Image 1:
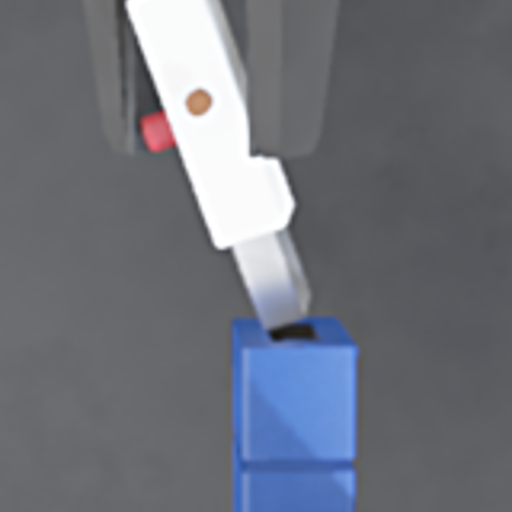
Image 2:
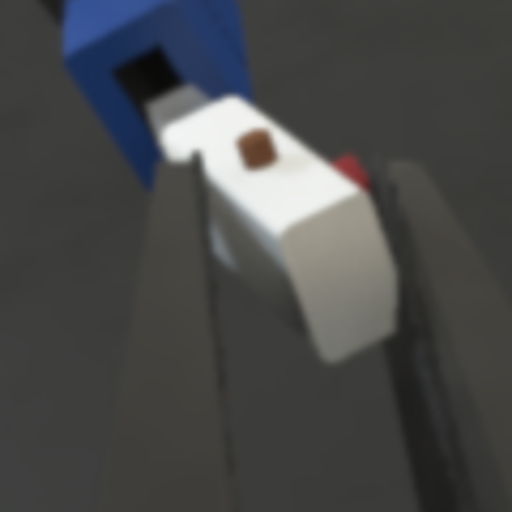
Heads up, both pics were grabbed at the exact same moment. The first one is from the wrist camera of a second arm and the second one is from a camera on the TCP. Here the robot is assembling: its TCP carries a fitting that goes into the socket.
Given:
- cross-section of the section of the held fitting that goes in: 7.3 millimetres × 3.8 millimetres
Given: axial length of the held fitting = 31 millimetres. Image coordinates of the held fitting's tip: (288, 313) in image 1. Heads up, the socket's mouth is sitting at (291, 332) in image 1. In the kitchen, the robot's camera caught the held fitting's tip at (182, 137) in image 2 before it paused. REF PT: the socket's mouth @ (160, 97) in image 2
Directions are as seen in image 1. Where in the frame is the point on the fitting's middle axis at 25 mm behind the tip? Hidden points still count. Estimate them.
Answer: (192, 51)
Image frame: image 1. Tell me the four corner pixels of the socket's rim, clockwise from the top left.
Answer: (263, 323), (311, 323), (321, 341), (271, 341)
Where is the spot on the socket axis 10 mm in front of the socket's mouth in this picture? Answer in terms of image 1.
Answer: (292, 219)
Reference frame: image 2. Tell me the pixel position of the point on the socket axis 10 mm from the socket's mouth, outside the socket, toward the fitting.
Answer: (164, 163)
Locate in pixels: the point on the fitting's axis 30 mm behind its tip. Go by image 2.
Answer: (338, 271)
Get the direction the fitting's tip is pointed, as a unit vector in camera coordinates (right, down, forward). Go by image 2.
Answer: [-0.30, -0.11, 0.95]
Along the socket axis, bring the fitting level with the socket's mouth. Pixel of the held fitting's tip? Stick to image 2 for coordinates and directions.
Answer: (182, 130)
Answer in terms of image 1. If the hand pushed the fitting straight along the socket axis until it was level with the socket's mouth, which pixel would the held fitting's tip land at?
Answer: (288, 325)
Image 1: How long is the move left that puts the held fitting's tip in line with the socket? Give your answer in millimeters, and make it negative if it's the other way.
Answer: 0
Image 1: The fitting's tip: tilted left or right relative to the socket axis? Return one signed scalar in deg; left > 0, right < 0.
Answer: -19.6
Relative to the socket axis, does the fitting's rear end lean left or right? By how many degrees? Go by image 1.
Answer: Left, 19.6 degrees
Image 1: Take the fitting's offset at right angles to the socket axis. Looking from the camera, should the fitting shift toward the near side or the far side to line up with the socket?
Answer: Near side
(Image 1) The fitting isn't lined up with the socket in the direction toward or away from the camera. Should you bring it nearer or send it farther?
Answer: Nearer
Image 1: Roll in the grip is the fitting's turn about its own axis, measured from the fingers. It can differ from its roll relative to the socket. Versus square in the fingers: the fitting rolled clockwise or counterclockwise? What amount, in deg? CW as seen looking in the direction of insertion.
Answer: Counterclockwise, 22.2 degrees
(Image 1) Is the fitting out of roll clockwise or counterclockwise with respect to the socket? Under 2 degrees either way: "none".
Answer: Clockwise
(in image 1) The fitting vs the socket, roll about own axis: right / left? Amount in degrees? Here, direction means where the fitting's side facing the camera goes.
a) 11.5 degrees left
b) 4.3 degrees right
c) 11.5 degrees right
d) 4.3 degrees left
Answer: a
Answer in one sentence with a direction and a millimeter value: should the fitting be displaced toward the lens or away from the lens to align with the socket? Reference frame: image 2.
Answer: It should be displaced 3 mm toward the lens.
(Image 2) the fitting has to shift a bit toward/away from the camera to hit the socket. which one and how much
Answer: toward, 3 mm
